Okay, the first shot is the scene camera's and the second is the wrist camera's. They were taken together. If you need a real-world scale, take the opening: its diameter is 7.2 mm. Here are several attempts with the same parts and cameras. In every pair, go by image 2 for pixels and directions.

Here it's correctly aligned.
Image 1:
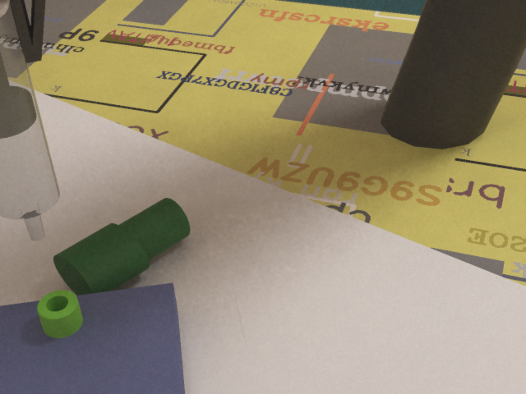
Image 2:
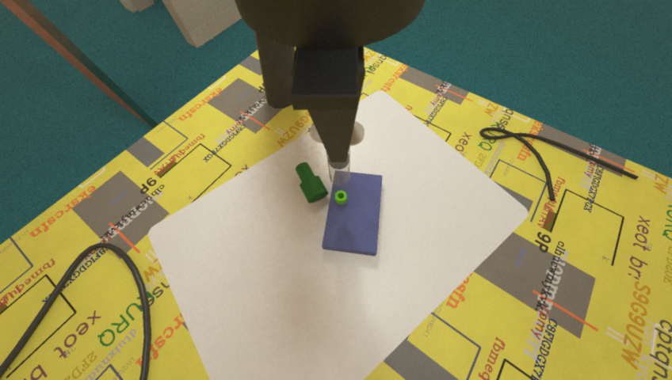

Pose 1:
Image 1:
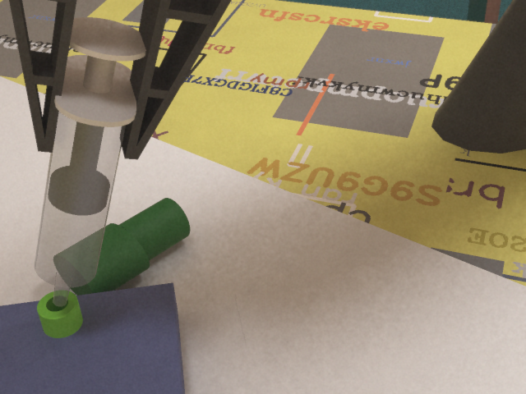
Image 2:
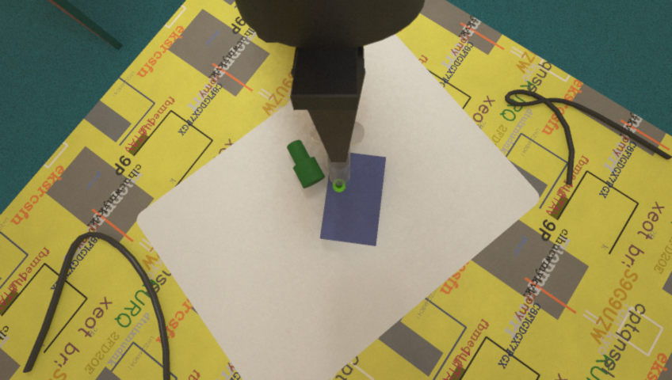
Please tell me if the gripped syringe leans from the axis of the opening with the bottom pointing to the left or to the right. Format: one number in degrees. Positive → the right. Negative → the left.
0

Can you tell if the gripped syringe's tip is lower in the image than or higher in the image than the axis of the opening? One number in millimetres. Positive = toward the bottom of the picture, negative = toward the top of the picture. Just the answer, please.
-1.0

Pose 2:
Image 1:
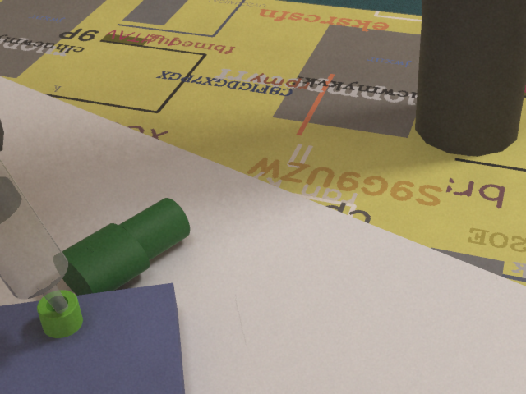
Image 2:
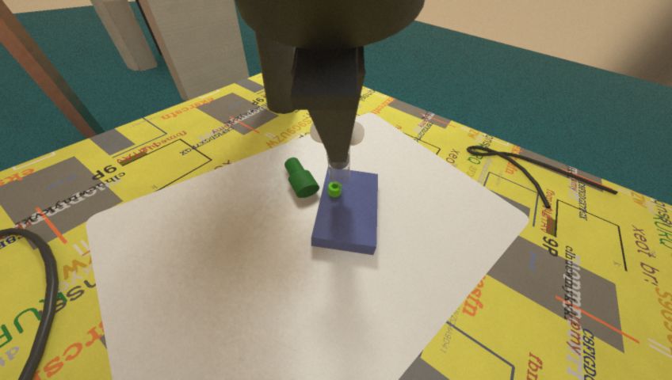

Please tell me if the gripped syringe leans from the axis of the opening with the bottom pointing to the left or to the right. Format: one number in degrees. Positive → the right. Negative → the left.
5

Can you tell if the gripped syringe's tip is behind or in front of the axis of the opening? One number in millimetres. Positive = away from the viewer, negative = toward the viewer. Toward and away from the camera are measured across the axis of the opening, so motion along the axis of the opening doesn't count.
2.1

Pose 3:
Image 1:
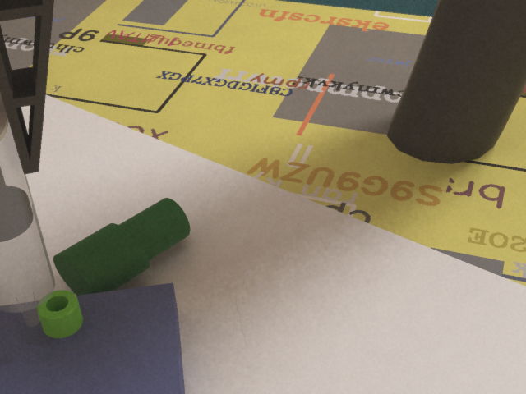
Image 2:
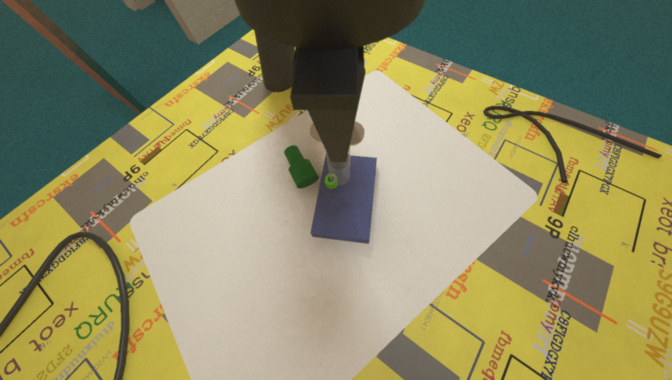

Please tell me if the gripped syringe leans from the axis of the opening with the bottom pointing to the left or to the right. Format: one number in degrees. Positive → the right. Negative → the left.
-2

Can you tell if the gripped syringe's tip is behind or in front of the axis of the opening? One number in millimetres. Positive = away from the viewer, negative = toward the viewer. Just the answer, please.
-8.8

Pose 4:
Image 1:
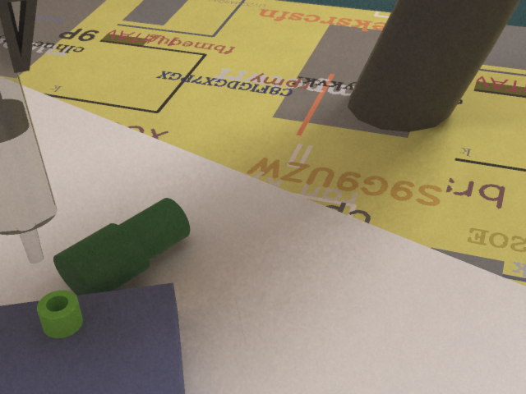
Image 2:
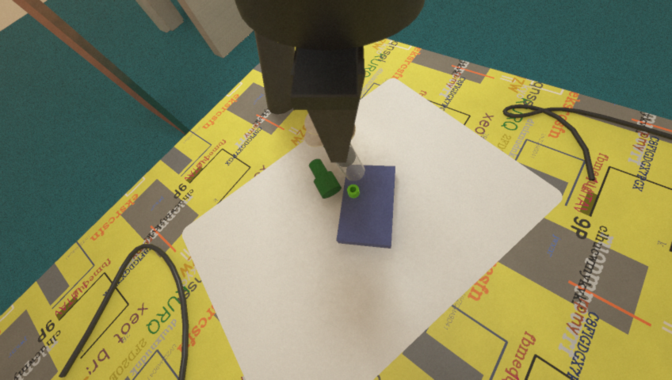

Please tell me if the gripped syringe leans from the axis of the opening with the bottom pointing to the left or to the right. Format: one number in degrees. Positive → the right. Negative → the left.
10

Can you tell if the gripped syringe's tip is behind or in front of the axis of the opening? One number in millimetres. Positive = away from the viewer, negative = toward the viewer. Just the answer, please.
-2.9
